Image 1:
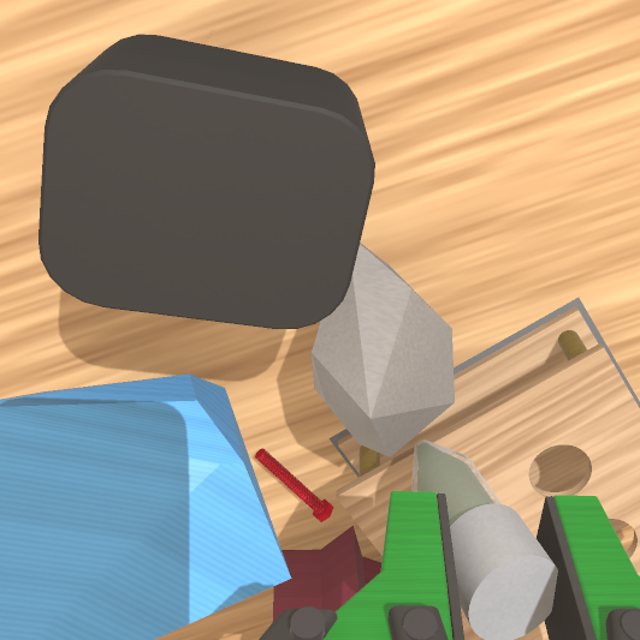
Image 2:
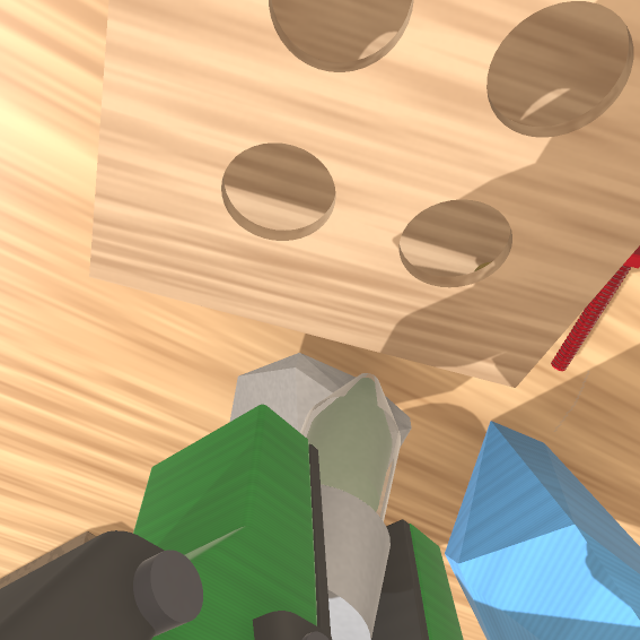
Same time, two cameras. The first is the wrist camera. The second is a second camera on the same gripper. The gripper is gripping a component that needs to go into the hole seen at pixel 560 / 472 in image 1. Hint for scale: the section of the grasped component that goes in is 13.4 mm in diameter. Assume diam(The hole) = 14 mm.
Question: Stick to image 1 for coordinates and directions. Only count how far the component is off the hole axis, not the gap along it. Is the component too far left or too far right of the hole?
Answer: left
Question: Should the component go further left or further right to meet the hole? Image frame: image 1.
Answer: right
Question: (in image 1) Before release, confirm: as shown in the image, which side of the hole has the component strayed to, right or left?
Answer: Left
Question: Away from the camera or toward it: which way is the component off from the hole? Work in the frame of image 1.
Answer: toward
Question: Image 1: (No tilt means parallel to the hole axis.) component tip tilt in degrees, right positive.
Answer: -15
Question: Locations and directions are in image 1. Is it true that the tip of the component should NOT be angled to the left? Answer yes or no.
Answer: yes
